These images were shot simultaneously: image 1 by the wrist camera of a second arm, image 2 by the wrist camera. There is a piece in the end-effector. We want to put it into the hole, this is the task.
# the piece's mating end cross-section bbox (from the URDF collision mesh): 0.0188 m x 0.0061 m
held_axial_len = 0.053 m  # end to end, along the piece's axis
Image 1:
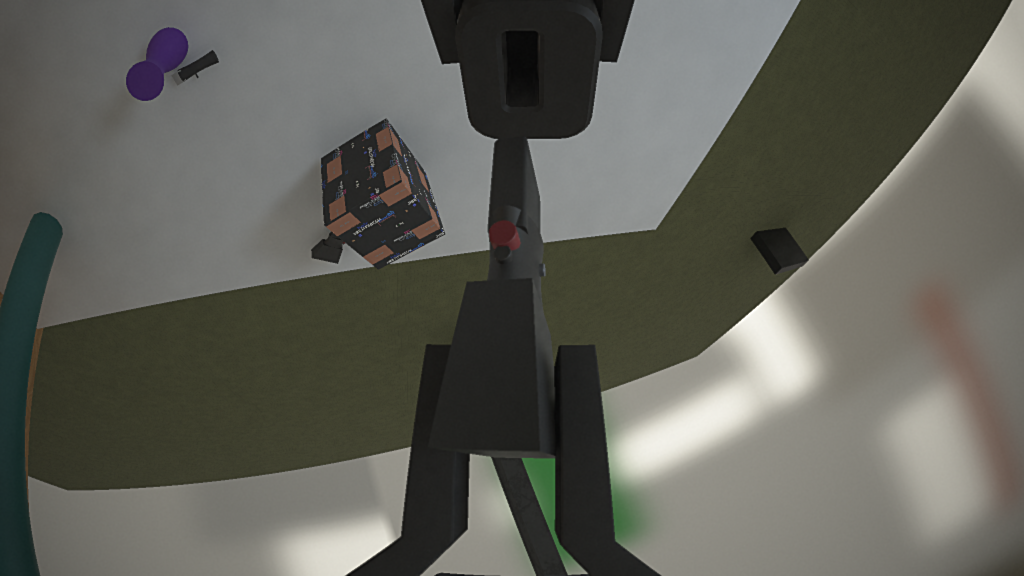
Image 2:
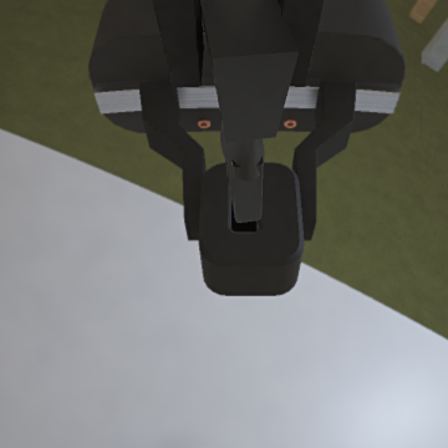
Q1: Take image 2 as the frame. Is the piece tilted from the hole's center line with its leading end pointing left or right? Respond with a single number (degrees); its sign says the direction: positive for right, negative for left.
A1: 1
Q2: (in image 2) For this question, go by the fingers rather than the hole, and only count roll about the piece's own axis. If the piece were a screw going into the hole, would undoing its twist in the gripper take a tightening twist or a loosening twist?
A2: It would take a tightening twist of 8 degrees.
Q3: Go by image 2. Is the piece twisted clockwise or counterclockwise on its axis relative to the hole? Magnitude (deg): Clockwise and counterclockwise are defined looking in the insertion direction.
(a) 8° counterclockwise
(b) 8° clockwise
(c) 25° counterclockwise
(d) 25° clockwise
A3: a
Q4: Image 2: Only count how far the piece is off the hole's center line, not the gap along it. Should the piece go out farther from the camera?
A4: Yes
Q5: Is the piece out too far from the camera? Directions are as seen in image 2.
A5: No
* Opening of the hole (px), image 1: x=521, y=73
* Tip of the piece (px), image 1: x=519, y=169
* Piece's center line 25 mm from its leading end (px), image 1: x=515, y=283
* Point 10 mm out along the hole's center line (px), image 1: x=521, y=103
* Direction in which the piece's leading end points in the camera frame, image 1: [0.02, -0.90, 0.43]
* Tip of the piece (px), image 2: x=242, y=192
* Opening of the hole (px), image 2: x=244, y=201
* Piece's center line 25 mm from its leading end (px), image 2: x=241, y=116
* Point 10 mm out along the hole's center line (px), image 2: x=245, y=178
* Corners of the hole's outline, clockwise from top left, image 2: x=231, y=174, x=257, y=174, x=258, y=230, x=231, y=230
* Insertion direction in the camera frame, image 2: [0.02, 0.36, 0.93]
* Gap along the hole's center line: 17.4 mm
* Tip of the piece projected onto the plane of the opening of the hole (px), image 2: x=242, y=232
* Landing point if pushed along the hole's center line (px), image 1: x=519, y=112
